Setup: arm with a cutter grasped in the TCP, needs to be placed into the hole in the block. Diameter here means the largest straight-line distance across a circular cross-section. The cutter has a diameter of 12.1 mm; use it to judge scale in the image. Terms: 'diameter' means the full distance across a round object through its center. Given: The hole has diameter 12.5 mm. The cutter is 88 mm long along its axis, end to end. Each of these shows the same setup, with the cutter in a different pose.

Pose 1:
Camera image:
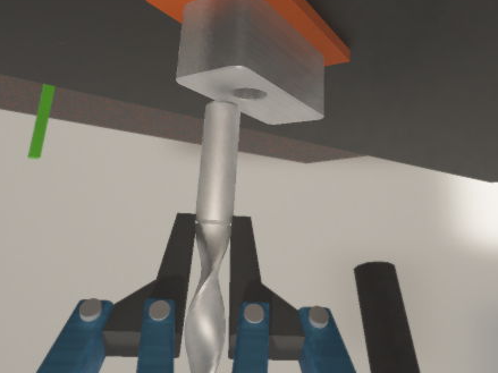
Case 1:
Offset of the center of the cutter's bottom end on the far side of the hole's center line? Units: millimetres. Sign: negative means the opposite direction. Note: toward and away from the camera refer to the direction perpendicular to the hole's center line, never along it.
3.6
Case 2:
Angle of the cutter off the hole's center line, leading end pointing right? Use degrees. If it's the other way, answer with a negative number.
1
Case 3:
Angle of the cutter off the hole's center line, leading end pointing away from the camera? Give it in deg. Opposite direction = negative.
1
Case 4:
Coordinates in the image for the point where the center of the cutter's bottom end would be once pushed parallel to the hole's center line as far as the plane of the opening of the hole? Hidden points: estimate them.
x=224, y=96
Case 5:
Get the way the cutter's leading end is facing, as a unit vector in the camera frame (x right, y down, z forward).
[0.06, -0.95, 0.30]
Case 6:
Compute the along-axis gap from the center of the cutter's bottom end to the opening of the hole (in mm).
3.0 mm

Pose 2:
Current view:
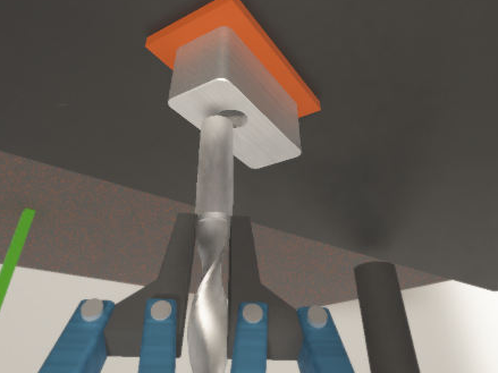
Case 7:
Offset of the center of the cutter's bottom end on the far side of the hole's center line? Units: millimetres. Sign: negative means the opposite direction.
-0.3
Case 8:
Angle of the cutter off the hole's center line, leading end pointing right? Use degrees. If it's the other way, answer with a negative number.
-1
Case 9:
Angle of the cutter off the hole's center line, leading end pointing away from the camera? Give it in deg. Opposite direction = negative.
2
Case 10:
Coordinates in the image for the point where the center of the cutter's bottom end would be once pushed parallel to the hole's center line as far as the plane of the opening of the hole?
x=217, y=119
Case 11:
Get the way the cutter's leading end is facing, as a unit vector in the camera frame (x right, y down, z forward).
[-0.03, -0.78, 0.63]
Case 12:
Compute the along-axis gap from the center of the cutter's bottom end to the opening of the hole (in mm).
1.9 mm

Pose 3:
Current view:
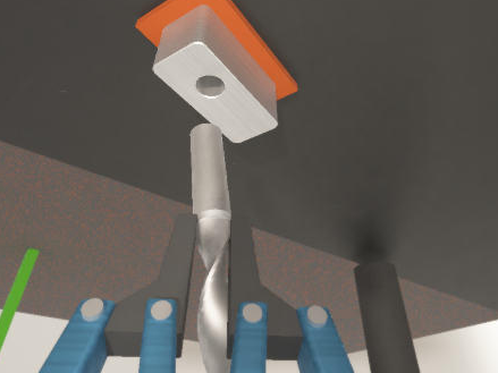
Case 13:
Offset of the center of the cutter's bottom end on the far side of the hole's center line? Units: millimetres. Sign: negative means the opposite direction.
1.6
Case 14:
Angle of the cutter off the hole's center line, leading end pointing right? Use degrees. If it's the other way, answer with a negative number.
-8
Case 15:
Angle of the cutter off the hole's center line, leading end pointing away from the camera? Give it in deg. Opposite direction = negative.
4
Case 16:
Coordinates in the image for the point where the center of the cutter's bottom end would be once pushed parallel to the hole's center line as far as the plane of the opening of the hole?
x=210, y=89
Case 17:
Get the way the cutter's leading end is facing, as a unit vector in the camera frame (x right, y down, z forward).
[-0.14, -0.69, 0.71]
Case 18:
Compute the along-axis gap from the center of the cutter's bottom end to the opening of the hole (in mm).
23.8 mm

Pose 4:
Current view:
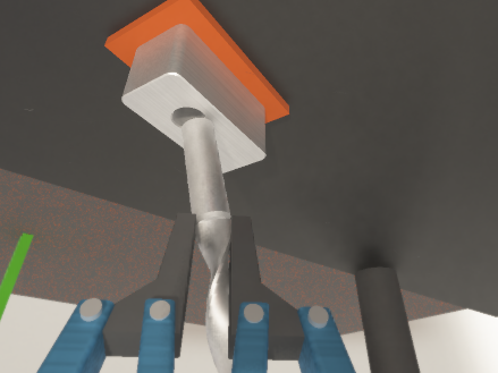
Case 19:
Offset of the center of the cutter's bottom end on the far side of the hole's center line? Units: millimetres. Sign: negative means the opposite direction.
1.8
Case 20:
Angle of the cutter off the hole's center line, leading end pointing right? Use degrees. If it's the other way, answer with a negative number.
-12
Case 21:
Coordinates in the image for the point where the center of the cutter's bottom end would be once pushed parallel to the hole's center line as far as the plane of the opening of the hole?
x=197, y=122
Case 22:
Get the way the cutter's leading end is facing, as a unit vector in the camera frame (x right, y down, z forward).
[-0.21, -0.75, 0.62]
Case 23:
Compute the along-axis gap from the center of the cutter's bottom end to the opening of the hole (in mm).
1.2 mm
